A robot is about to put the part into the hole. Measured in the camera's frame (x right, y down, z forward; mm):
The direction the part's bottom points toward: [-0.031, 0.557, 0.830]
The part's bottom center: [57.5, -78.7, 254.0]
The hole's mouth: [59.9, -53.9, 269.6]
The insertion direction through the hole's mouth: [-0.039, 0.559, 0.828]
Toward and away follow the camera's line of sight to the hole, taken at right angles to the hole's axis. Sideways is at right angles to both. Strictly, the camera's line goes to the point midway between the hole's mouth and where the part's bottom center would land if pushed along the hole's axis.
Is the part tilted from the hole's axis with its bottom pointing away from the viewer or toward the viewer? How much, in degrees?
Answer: 0°

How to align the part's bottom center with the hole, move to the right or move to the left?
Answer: Right

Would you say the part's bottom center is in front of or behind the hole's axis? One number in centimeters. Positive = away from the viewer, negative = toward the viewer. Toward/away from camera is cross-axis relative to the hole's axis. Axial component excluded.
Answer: 1.02
